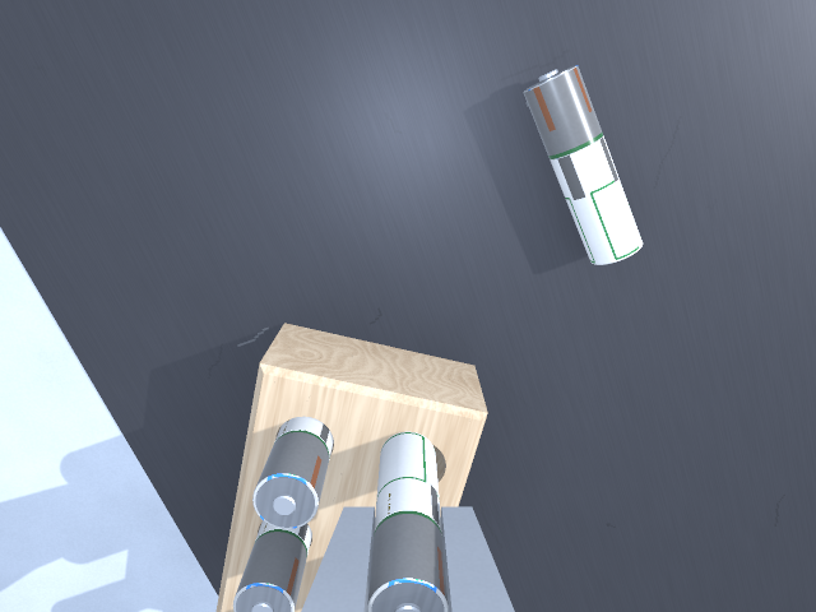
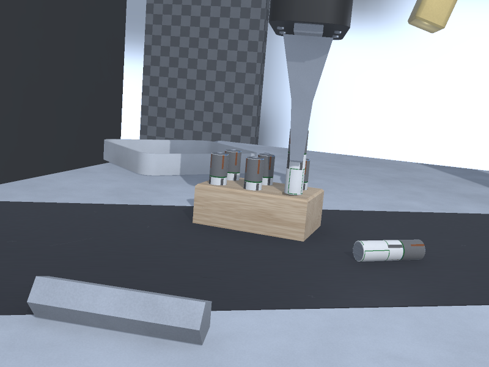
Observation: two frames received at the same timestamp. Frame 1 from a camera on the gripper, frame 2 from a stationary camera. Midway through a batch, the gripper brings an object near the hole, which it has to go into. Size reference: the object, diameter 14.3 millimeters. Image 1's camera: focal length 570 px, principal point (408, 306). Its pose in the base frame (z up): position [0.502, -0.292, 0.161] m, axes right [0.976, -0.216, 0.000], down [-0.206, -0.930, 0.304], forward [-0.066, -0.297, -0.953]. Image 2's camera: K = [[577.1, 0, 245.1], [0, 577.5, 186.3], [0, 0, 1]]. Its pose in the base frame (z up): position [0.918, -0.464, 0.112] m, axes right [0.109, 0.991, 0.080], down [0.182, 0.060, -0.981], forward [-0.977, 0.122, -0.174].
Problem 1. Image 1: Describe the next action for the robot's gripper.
Move the object 2.4 mm to the right and 3.4 mm away from the viewer. Then push it straight in.

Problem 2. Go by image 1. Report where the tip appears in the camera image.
(408, 455)

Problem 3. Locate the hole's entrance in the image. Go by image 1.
(417, 466)

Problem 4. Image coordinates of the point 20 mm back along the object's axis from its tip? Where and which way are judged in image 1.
(408, 504)

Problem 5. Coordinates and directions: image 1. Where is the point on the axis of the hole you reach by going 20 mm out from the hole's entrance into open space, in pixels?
(418, 516)

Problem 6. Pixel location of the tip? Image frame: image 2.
(293, 193)

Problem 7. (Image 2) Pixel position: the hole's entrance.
(288, 193)

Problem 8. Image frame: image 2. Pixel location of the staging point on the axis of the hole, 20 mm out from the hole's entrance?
(291, 168)

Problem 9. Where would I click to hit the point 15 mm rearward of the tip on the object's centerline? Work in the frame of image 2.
(295, 174)

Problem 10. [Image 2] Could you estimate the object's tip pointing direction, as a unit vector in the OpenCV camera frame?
[-0.08, 0.98, 0.17]

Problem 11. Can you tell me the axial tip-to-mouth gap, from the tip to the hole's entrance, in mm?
0.2

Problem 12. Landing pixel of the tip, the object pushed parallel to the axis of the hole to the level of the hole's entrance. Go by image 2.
(293, 193)

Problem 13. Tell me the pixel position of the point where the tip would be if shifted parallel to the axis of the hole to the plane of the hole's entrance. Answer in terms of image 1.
(408, 454)

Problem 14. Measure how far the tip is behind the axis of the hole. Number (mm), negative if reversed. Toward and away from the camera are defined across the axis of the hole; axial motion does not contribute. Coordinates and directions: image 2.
+2.4

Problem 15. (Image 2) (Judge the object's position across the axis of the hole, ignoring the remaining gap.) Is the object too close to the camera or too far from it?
Too far
